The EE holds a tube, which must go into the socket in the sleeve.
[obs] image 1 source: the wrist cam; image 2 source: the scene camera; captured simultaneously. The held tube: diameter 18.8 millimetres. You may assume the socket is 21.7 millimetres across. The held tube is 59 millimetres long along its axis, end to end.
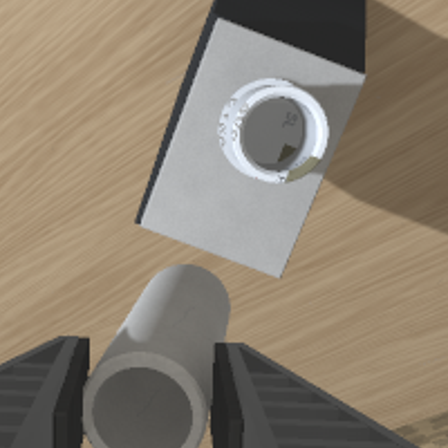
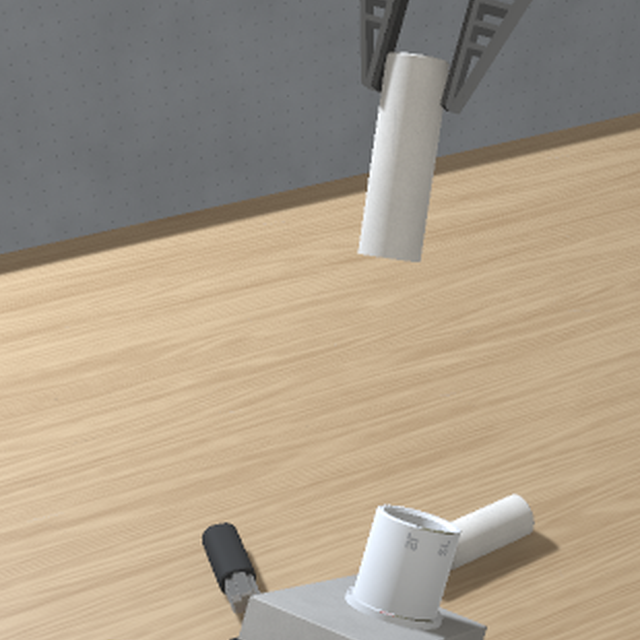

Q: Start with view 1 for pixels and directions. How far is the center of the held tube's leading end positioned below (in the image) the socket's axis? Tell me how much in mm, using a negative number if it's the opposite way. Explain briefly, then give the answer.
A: Tip at [185, 307], socket at [280, 135]
Gap along the axis ≈ 78.7 mm
Pushed straight in, it lands at [179, 240]
Its miss has a component of 105.8 px toward the bottom of the picture
Scale that way ≈ 3.38 px/mm
Offset = 105.8 / 3.38 = 31.3 mm
Answer: 31.3
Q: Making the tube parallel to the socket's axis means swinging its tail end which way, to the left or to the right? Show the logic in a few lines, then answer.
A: Tip at [185, 307]
50 mm back along its center line: [151, 392]
If it were straight, that would be at [193, 391]
The difference has a component of 42.3 px to the left
At about 6.51 px/mm, that's 42.3 / 6.51 = 6.5 mm
Its tail end leans asin(6.5 / 50) = 7° that way, so its tip points to the right
Answer: right
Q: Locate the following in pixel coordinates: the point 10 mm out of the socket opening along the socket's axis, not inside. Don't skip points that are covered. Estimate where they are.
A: [285, 137]
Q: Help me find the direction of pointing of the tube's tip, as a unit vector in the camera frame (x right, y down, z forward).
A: [0.16, -0.25, 0.95]
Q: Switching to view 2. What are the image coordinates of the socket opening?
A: [419, 518]
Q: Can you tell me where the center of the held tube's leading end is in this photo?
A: [389, 257]
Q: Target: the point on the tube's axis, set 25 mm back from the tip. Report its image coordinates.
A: [401, 174]
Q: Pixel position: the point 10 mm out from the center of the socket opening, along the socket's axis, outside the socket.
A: [428, 489]
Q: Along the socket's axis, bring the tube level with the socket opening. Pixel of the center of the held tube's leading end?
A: [318, 508]
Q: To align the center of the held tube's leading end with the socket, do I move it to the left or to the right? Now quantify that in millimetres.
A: right, 31.2 mm
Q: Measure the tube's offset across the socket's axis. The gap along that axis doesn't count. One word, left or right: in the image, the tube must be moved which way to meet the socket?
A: right
